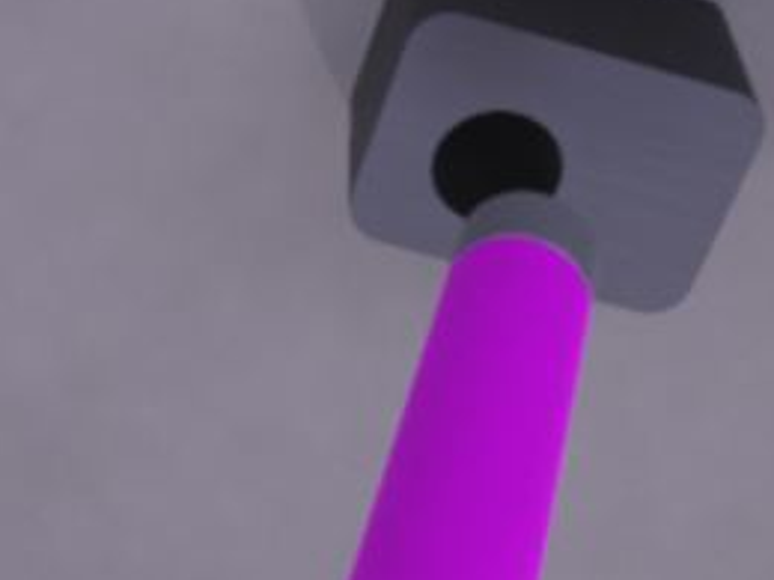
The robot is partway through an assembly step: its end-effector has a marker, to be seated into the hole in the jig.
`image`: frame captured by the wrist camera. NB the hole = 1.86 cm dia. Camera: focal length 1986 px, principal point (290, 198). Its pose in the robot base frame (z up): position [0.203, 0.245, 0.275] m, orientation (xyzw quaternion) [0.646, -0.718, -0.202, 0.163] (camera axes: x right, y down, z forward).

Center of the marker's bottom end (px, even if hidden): (529, 250)
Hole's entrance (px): (497, 168)
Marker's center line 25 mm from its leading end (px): (501, 358)
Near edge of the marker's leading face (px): (522, 195)
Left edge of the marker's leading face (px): (467, 253)
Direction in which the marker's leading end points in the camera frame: [0.23, -0.47, 0.85]
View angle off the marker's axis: 31°
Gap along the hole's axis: 29 mm
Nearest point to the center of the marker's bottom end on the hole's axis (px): (511, 281)
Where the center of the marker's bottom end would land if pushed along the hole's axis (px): (512, 139)

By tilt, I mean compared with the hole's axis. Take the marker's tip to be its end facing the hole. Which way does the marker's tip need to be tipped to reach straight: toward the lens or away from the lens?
Toward the lens, by 3°.

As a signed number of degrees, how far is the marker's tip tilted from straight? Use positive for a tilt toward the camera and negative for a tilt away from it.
-3°

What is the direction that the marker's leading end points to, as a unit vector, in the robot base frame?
[-0.04, -0.20, -0.98]

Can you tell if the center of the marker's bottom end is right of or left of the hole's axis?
Right

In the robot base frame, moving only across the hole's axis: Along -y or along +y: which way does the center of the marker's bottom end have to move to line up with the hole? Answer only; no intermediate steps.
+y

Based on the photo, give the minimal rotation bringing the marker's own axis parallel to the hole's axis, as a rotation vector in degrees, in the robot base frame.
[11, -2, 0]

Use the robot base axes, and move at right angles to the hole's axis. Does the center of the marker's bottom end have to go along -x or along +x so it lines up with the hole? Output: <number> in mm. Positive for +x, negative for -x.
-4

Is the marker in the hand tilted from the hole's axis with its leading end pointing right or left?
Right

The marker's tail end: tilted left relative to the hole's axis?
Yes

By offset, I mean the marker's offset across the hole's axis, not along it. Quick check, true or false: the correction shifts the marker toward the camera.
False
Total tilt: 12°
